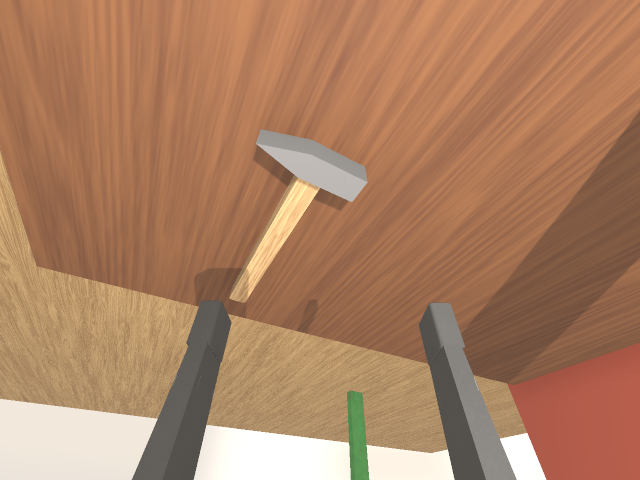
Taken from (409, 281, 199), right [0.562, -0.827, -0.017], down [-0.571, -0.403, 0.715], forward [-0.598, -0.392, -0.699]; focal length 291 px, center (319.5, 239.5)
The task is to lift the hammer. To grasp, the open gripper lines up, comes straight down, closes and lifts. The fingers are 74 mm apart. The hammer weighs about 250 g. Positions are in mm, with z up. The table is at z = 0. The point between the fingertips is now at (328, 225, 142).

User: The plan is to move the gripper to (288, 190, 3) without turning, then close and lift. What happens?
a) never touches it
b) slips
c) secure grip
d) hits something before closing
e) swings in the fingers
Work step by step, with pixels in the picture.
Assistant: Open fingertips: (288, 198) and (376, 198)
Their height above the table: 3 mm
Way in: a finger hits the hammer at (279, 214).
Answer: d

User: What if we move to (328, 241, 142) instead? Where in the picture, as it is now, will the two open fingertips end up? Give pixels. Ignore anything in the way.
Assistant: (186, 298) and (392, 300)

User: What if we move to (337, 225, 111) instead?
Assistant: (252, 240) and (422, 241)

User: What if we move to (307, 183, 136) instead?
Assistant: (294, 344) and (444, 346)

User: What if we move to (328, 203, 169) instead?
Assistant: (271, 399) and (486, 403)
